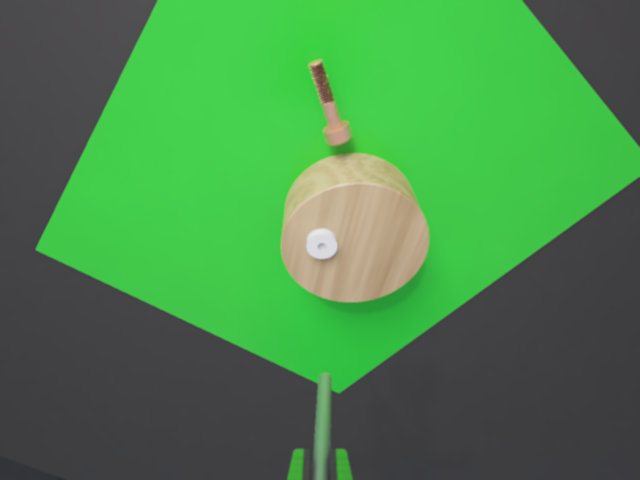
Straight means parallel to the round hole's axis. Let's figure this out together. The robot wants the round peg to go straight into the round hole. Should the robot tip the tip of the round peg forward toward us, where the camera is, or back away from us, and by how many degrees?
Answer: Forward toward us, 14 degrees.
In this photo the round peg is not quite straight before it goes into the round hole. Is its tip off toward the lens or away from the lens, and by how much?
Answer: Away from the lens, 14°
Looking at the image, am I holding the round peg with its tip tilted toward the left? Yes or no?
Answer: No
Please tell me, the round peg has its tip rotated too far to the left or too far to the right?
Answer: Too far to the right.
